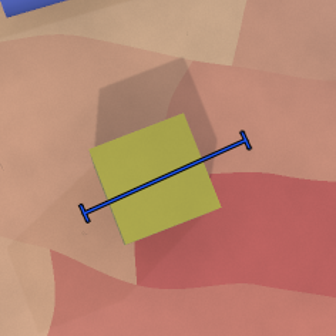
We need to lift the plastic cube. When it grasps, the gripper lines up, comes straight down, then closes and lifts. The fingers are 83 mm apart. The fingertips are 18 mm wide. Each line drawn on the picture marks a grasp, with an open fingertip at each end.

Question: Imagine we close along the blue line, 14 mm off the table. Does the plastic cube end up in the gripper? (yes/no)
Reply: yes
